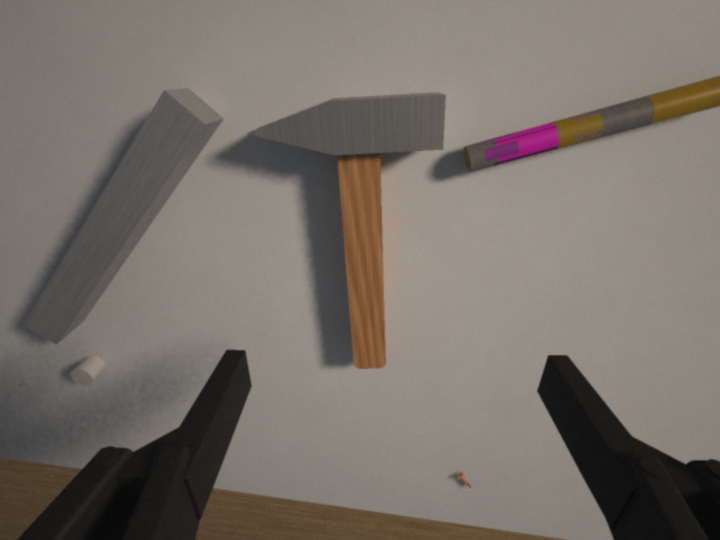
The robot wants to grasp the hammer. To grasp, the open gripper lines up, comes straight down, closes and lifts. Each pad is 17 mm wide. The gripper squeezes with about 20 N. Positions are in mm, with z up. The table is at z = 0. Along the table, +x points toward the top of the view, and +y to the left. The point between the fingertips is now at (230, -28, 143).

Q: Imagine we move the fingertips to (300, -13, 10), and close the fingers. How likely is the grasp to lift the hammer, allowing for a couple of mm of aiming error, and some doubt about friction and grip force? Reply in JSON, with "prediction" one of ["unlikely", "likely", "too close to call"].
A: {"prediction": "unlikely"}

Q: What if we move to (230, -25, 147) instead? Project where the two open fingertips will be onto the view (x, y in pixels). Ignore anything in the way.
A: (236, 377) and (538, 383)

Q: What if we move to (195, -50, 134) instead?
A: (320, 420) and (568, 425)

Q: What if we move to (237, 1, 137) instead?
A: (171, 339) and (457, 344)
